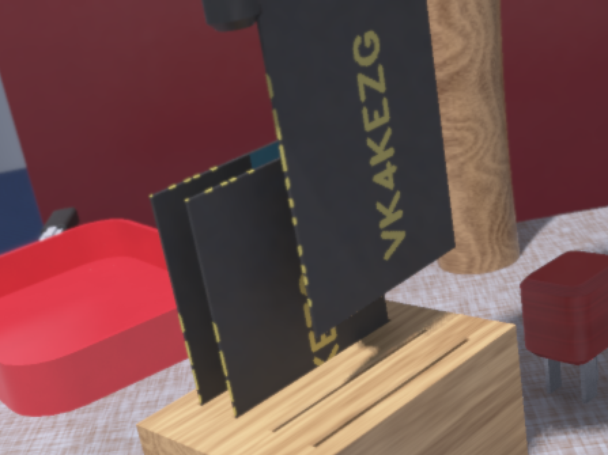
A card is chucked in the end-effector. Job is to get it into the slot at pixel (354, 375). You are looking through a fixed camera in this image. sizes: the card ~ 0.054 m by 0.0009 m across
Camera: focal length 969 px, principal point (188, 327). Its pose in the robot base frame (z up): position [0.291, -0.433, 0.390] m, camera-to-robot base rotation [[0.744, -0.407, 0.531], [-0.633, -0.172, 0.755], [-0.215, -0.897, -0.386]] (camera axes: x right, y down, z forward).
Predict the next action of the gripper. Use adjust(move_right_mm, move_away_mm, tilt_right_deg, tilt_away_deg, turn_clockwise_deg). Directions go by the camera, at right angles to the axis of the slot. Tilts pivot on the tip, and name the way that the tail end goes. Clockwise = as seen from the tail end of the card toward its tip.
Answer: adjust(-11.1, -11.8, 0, 0, 3)
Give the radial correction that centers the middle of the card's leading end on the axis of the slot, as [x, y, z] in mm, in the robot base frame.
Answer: [-16.2, -0.1, 0.0]
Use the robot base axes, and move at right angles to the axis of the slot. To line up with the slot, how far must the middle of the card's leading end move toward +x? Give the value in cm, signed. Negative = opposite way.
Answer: -1.6
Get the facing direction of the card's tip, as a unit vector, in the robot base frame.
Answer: [0.00, 0.00, -1.00]
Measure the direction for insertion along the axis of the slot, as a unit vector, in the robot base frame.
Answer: [0.00, 0.00, -1.00]
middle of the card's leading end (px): (390, 289)
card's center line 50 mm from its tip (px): (358, 77)
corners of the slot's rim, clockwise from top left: (274, 427), (421, 329), (425, 330), (278, 428)
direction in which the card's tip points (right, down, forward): [0.22, 0.90, 0.39]
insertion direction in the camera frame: [0.22, 0.90, 0.39]
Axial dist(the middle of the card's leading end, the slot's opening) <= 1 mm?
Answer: no
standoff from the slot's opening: 1.5 cm
